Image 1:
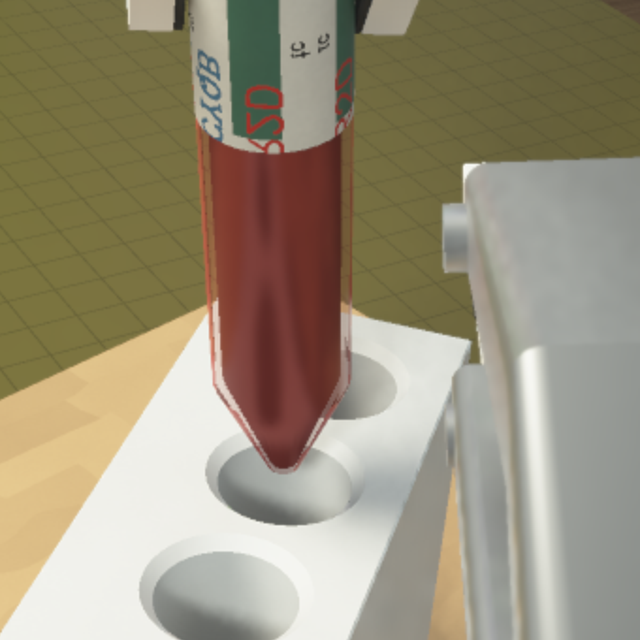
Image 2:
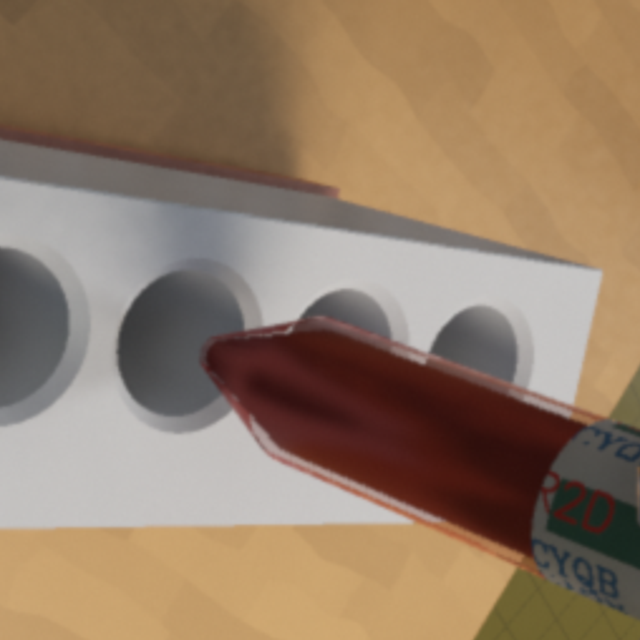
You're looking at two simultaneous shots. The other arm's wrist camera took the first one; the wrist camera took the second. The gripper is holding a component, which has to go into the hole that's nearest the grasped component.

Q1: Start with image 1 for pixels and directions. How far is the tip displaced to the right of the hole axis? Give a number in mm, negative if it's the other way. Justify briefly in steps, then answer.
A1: Tip at (283, 462), hole at (285, 473)
Gap along the axis ≈ 3.2 mm
Pushed straight in, it lands at (282, 479)
Its miss has a component of 2.6 px to the left
Scale that way ≈ 6.74 px/mm
Offset = 2.6 / 6.74 = 0.4 mm
Answer: -0.4
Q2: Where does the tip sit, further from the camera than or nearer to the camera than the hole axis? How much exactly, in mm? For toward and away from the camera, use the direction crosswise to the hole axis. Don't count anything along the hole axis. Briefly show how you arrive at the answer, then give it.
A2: Image 1: tip at (283, 462), hole at (285, 473)
Image 2: tip at (213, 353), hole at (190, 347)
Let g be the gap along the axis, d the offset away from image 1's camera, and s the offset to the right in image 1
s ≈ -0.4 mm
In image 1 it looks 1.6 mm out along the axis: 0.78 g + 0.62 d = 1.6
In image 2 it looks 3.1 mm out along the axis: 0.59 g - 0.71 d - 0.39 s = 3.1
Solving: g = 3.2 mm, d = -1.5 mm
Answer: nearer, 1.5 mm
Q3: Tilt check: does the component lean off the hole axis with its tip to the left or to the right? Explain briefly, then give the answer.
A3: Tip at (283, 462)
50 mm back along its center line: (276, 186)
If it were straight, that would be at (306, 161)
The difference has a component of 27.4 px to the left
At about 7.76 px/mm, that's 27.4 / 7.76 = 3.5 mm
Its tail end leans asin(3.5 / 50) = 4° that way, so its tip points to the right
Answer: right
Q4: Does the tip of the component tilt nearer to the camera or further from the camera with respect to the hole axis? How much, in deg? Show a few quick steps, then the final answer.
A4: If it were straight, the component would be seen about 52° from end-on
It's seen about 45° from end-on
Its tail end leans 52 - 45 = 7° nearer to the camera, so its tip points further from the camera
Answer: further, 7°
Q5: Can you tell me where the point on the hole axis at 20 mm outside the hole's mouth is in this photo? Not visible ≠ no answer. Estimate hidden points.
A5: (293, 363)
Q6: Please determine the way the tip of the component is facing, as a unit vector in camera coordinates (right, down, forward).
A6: [0.00, 0.73, 0.69]
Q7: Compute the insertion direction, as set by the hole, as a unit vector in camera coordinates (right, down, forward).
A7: [-0.07, 0.80, 0.59]
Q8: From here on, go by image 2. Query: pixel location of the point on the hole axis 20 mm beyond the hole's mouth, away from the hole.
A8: (280, 383)
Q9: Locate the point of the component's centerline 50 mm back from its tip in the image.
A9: (504, 469)
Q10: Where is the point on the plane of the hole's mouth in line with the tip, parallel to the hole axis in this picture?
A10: (199, 348)
